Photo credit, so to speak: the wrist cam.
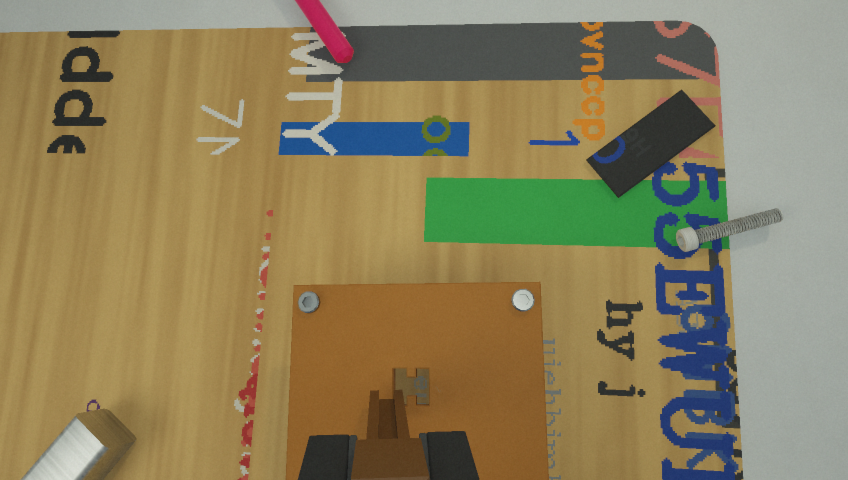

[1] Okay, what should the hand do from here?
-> Swing the held peg's rear end 10 degrees left and 9 degrees up in the image, pivoting on its tip. Shift the held peg 6.7 mm right and 5.0 mm up in the image. Then guide it straight in.
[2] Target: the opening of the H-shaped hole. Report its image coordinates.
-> (410, 387)
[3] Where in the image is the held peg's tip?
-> (386, 405)
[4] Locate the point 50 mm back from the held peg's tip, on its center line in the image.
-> (388, 475)
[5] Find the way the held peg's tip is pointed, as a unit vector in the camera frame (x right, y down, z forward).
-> [-0.08, 0.03, 1.00]
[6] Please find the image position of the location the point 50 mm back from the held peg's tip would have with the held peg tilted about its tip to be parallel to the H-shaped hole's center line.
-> (344, 435)
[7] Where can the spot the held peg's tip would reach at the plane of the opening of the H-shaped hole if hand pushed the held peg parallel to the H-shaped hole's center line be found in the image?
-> (388, 404)
